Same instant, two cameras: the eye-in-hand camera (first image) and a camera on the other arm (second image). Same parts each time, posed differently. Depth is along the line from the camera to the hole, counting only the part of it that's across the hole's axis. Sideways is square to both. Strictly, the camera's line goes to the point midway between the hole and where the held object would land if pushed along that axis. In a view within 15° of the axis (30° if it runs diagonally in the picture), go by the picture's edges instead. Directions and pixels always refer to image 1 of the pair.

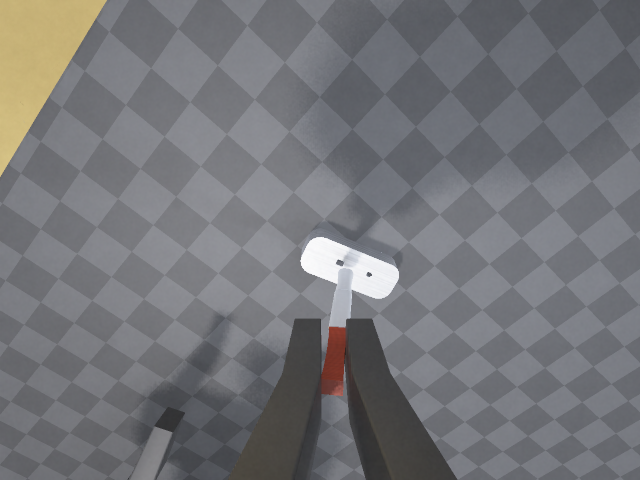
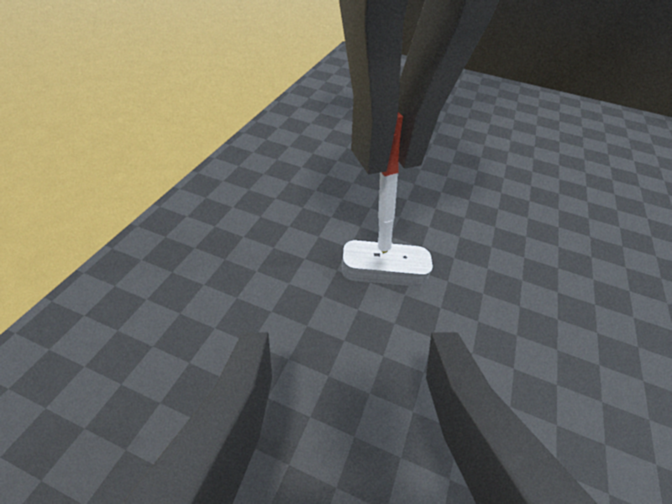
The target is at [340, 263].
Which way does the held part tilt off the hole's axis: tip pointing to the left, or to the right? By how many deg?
Right, 6 degrees
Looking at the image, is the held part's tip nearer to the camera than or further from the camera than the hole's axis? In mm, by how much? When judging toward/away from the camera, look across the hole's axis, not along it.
Further, 2.8 mm
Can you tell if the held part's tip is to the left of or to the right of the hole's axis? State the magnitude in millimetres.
Right, 2.7 mm
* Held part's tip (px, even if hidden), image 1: [346, 270]
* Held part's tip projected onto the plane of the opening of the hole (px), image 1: [345, 267]
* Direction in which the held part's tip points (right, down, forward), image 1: [0.11, -0.35, 0.93]

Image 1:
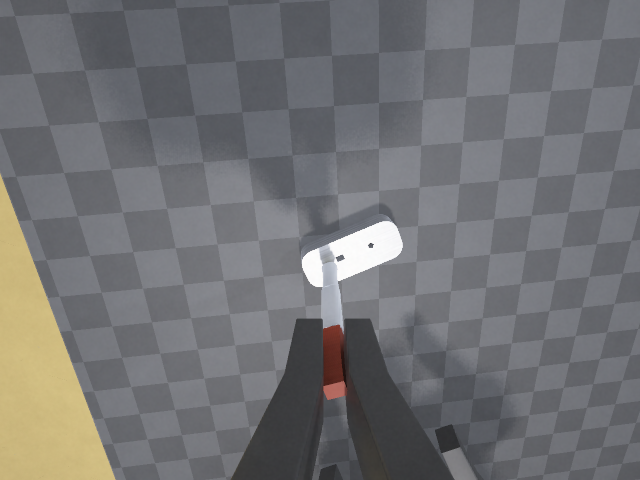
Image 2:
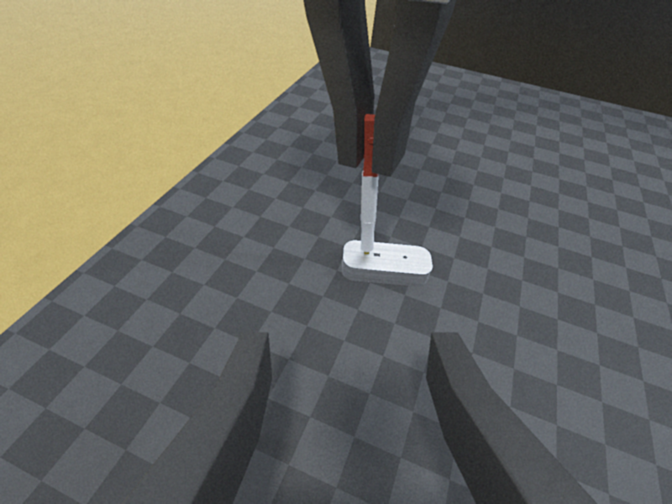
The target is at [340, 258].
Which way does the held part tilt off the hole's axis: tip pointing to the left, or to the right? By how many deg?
Right, 6 degrees
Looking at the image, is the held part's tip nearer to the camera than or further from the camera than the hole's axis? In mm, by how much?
Further, 0.9 mm
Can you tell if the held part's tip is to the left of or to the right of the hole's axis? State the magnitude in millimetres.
Left, 6.1 mm
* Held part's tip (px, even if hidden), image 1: [329, 263]
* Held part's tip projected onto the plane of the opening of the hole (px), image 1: [329, 263]
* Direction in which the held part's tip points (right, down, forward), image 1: [0.00, -0.40, 0.92]

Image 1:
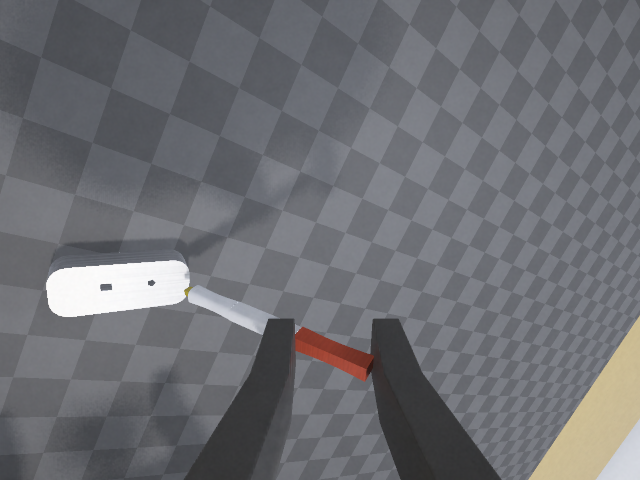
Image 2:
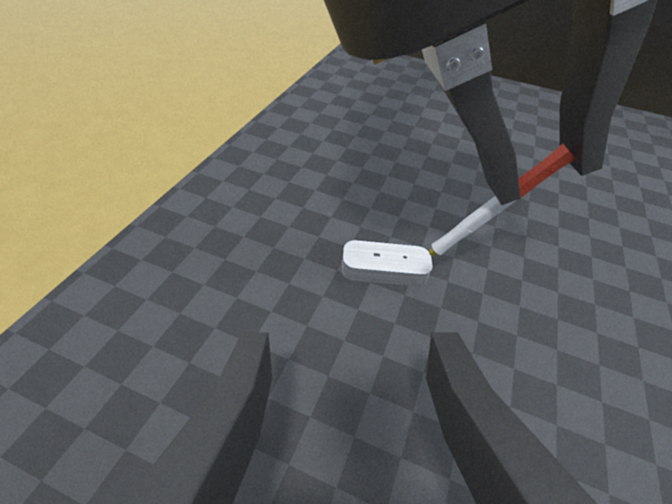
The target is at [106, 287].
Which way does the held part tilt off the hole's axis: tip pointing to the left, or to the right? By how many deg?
Left, 33 degrees
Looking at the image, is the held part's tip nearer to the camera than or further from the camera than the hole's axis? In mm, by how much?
Further, 6.6 mm
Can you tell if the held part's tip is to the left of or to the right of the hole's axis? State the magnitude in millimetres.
Right, 29.3 mm
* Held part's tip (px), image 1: [186, 290]
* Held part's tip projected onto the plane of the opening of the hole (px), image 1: [183, 283]
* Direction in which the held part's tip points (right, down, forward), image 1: [-0.87, -0.26, 0.42]

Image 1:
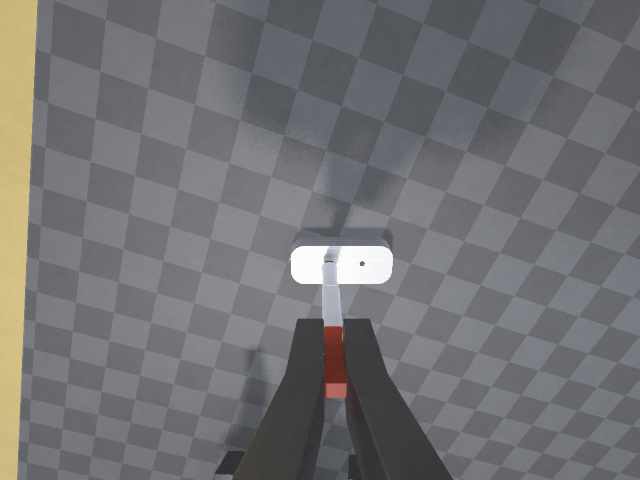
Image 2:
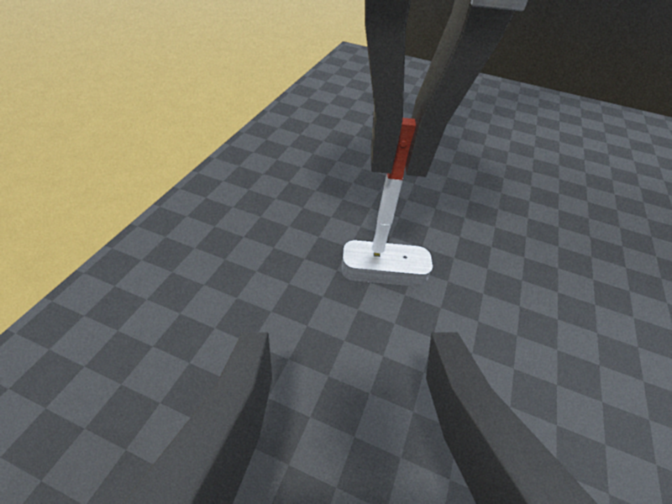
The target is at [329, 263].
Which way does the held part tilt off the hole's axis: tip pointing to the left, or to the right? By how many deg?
0 degrees
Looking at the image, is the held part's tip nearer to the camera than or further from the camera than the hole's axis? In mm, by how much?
0.0 mm
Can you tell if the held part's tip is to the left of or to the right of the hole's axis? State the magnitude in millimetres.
0.0 mm
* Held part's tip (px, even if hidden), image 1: [329, 263]
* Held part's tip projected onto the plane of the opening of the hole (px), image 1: [329, 263]
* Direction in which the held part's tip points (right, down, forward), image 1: [0.00, -0.40, 0.92]

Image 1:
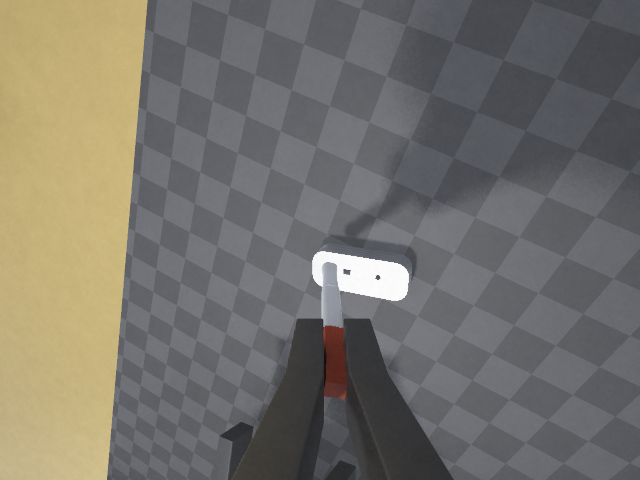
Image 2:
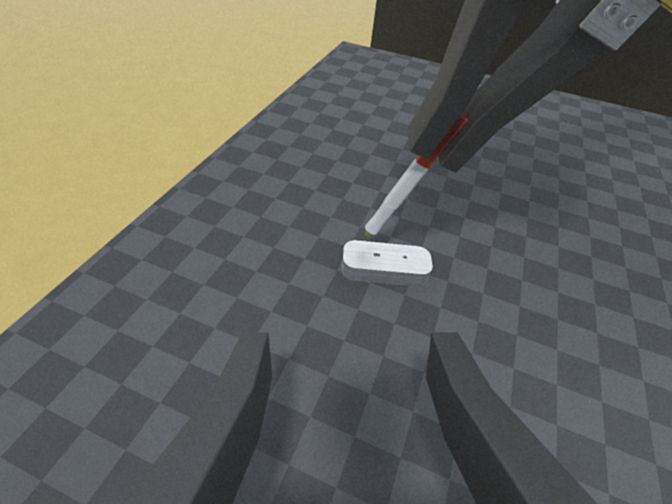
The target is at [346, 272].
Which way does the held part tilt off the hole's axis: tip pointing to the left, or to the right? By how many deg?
Left, 18 degrees
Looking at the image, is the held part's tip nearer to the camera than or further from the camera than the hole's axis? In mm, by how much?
Nearer, 2.8 mm
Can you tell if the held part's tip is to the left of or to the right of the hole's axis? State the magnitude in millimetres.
Left, 9.9 mm
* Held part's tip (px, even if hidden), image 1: [329, 263]
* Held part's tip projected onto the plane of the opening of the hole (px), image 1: [334, 257]
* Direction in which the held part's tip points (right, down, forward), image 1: [0.00, -0.40, 0.92]
